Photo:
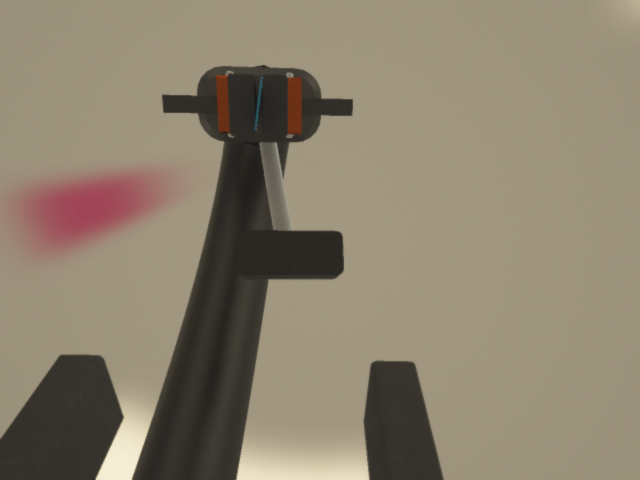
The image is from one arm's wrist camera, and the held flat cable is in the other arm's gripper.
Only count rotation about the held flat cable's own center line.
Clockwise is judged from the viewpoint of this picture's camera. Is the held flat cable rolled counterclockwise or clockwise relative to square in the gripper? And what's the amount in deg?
clockwise, 8 degrees
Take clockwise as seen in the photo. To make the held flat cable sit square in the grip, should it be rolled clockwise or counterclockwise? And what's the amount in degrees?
counterclockwise, 8 degrees
